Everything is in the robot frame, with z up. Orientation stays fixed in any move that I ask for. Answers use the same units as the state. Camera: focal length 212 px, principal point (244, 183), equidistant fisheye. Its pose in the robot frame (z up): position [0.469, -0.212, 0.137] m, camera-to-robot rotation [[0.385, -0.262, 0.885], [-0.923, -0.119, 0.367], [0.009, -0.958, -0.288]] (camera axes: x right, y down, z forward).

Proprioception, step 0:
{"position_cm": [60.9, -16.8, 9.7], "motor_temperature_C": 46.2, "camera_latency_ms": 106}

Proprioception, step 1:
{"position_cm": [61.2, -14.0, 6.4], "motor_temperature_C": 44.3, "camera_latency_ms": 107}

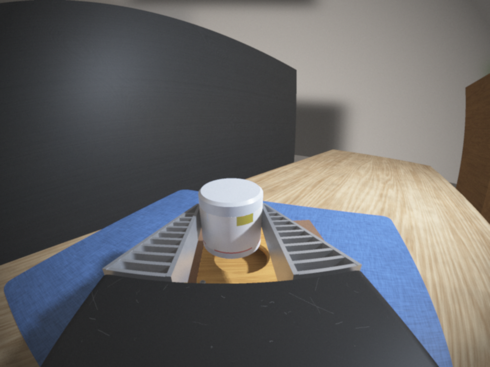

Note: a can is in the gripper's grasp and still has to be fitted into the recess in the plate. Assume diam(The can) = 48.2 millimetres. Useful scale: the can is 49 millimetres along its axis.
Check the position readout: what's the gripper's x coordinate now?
61.2 cm

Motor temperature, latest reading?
44.3 C

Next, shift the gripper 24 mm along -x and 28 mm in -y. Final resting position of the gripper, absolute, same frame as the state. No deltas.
[58.8, -16.8, 6.4]

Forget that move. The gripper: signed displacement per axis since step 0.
[0.3, 2.8, -3.3]
